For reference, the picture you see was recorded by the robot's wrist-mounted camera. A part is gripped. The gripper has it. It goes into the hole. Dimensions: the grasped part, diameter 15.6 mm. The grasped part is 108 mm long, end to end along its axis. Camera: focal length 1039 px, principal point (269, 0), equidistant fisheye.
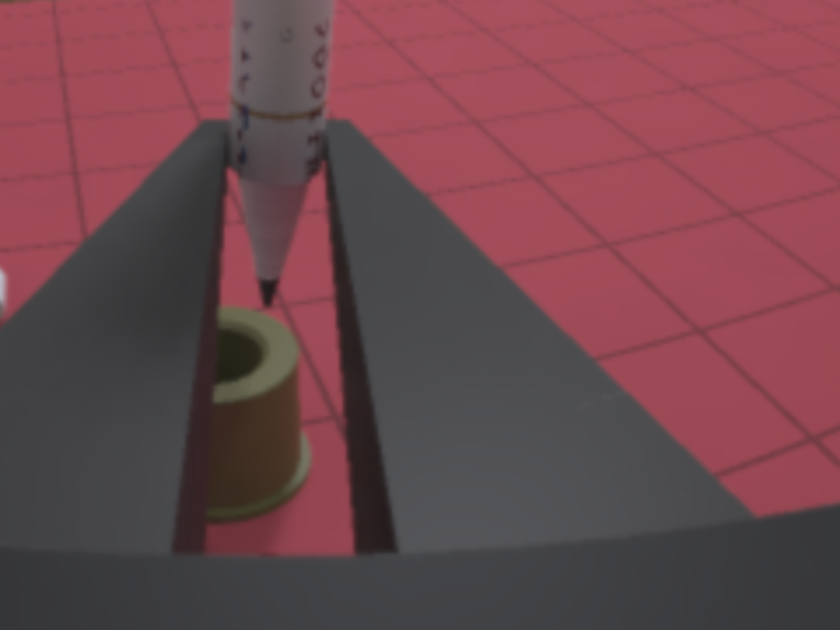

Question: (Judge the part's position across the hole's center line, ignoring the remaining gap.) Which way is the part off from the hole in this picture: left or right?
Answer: right

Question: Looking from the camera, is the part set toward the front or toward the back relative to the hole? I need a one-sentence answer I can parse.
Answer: It is set toward the front.

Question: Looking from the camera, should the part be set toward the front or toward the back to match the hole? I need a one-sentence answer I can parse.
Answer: It should be set toward the back.

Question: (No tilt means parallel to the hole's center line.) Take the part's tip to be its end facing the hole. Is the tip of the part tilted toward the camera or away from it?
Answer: away

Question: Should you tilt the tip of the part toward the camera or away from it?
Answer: toward

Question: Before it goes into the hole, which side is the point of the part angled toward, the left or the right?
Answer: It's angled toward the left.

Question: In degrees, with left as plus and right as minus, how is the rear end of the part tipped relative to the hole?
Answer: -4°

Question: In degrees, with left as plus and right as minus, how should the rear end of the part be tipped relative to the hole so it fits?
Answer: +4°
